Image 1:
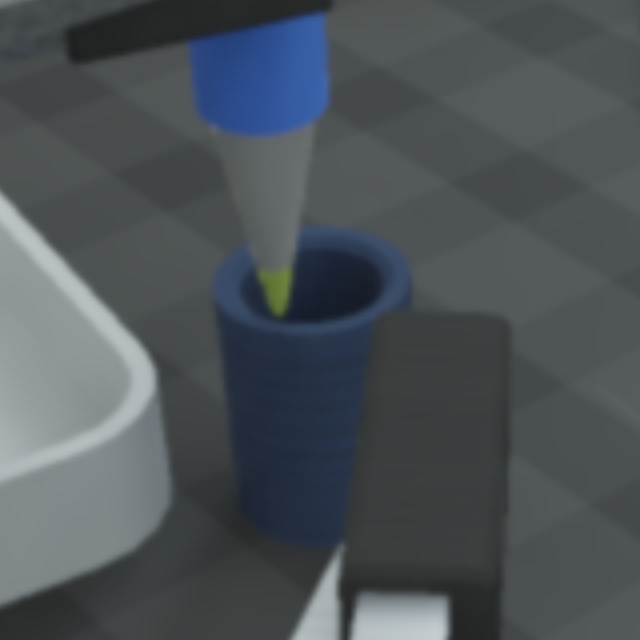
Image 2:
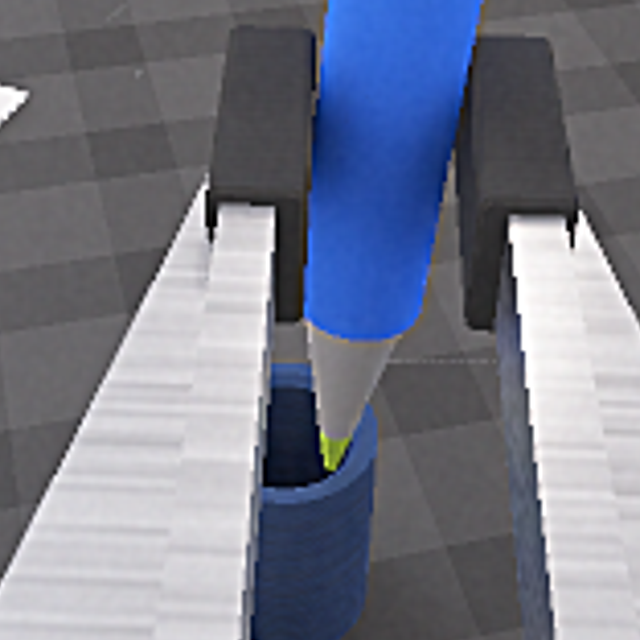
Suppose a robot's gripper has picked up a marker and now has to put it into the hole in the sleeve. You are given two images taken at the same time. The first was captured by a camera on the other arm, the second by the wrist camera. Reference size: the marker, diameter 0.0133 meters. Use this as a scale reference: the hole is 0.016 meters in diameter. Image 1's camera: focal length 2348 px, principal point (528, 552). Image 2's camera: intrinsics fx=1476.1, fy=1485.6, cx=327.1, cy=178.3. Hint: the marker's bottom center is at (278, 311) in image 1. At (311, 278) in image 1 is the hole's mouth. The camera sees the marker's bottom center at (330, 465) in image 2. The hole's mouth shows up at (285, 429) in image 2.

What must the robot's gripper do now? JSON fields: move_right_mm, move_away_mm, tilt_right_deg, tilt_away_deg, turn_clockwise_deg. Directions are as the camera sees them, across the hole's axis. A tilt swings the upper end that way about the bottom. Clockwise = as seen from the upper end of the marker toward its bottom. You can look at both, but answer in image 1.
{"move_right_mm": 3.9, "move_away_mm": 6.9, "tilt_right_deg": -1, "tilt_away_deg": 4, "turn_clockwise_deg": 0}
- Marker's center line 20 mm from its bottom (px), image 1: (265, 154)
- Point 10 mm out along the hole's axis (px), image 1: (304, 199)
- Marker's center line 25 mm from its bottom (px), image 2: (355, 306)
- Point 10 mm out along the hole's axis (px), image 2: (286, 368)
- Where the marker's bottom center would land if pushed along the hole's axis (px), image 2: (330, 469)
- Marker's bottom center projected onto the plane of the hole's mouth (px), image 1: (278, 315)
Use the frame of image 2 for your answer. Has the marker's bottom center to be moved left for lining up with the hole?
Yes
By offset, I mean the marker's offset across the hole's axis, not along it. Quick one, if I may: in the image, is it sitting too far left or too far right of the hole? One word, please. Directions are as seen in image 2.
right
